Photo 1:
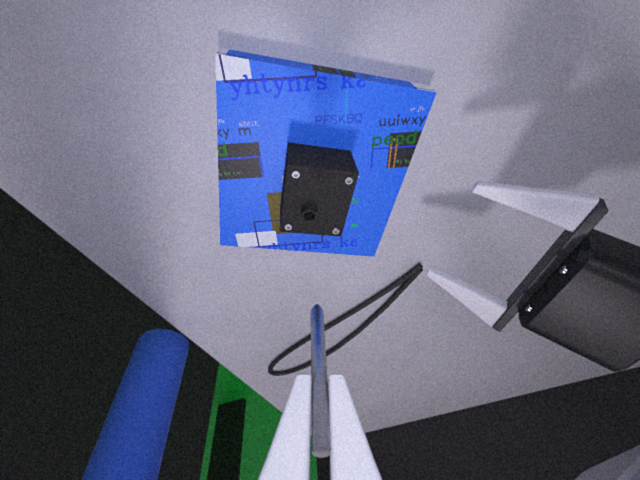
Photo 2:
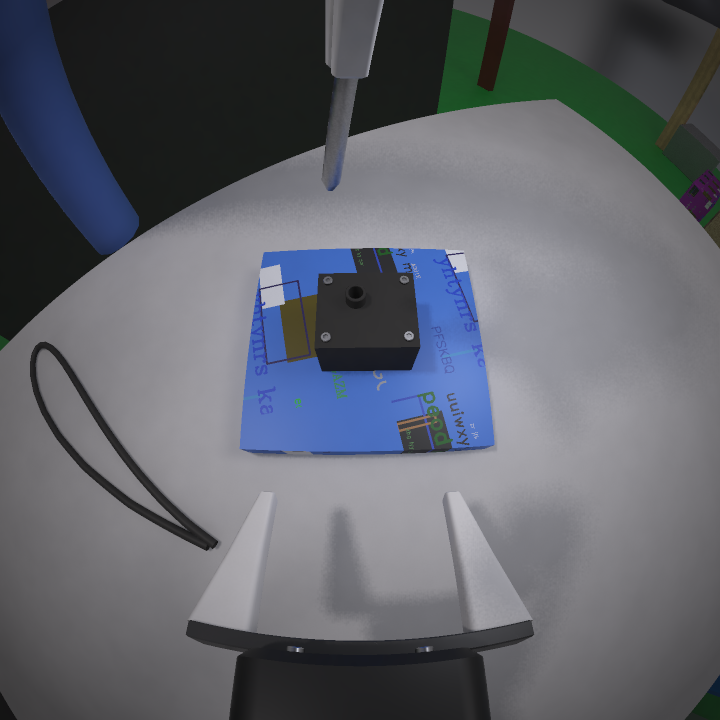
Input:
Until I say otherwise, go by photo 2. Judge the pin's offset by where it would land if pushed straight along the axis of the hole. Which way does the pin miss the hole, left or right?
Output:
left
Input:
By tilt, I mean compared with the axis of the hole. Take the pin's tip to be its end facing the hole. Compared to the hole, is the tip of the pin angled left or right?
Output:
Left.
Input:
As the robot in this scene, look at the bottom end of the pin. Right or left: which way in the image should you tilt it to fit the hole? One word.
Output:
right
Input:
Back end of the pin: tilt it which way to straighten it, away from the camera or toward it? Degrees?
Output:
Toward the camera, 4°
